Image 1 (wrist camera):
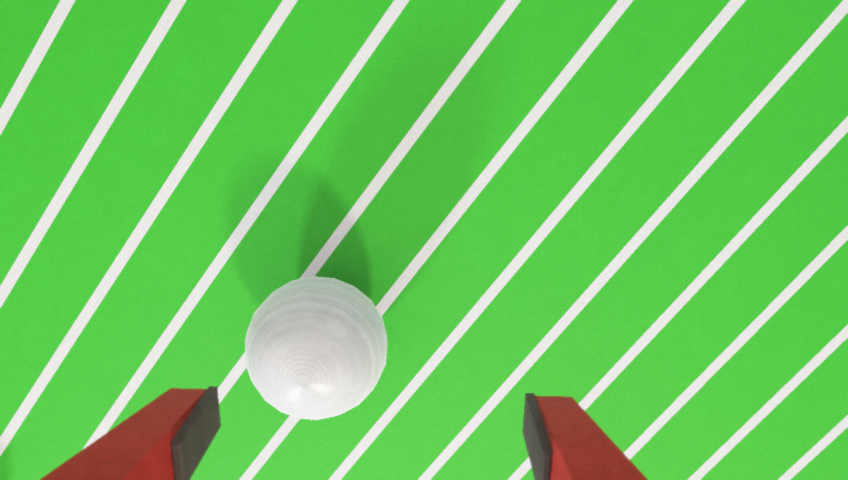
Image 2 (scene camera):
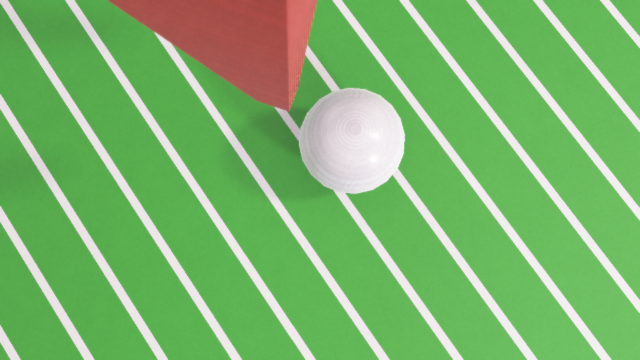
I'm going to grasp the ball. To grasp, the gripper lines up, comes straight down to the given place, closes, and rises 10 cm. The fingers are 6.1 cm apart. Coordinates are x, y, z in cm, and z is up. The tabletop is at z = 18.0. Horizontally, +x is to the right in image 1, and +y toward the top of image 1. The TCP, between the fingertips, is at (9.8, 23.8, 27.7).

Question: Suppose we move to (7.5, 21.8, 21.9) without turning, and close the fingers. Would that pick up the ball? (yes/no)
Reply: no
